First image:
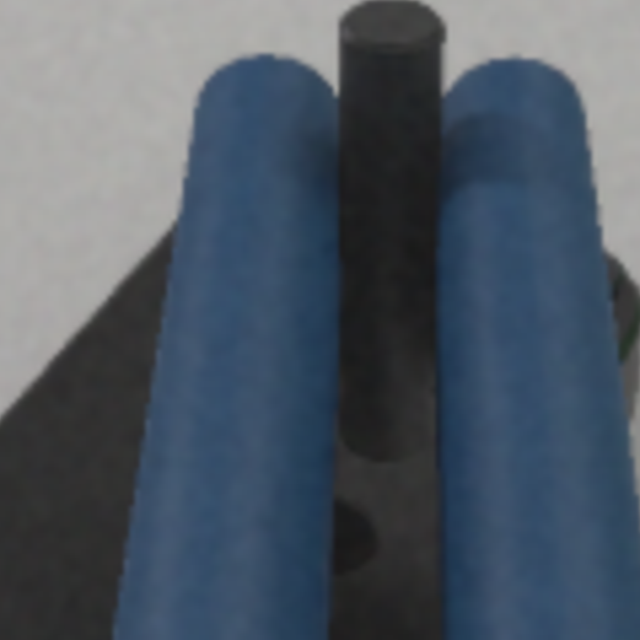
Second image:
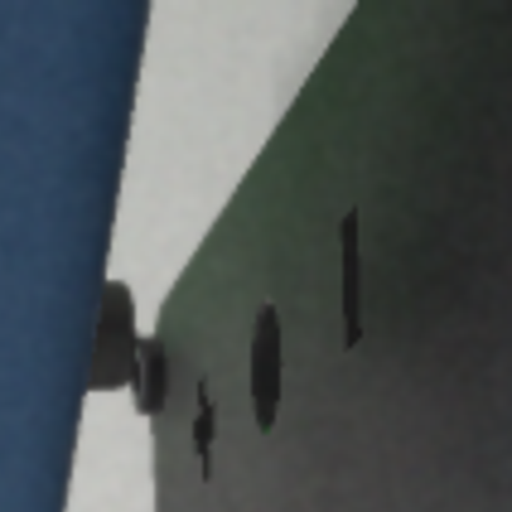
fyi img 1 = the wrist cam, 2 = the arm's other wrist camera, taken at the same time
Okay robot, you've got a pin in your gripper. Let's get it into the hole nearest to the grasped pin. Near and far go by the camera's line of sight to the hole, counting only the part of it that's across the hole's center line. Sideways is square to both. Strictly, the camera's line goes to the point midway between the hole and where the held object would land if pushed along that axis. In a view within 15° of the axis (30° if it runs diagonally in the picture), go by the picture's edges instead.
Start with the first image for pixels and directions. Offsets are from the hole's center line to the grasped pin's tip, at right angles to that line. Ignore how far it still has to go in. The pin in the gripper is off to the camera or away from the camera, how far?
Away from the camera, 1.5 mm.
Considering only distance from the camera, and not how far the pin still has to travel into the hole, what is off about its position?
It is too far from the camera
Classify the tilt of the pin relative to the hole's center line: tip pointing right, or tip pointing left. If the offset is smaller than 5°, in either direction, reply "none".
none
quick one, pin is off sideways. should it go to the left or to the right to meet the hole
to the left
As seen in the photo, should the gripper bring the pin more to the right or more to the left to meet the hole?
It should bring it more to the left.
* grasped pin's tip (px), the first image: (385, 435)
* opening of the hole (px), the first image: (325, 535)
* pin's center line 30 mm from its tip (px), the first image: (391, 46)
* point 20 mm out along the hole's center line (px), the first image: (323, 303)
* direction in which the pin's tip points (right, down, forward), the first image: [-0.01, 0.82, 0.57]
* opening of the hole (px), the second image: (265, 366)
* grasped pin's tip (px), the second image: (128, 335)
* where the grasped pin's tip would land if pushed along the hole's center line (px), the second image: (252, 326)
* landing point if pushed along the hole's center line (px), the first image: (384, 520)
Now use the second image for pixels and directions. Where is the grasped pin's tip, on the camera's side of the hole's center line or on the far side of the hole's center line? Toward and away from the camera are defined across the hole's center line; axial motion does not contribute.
far side
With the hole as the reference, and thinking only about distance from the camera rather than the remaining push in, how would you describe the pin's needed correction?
Closer to the camera
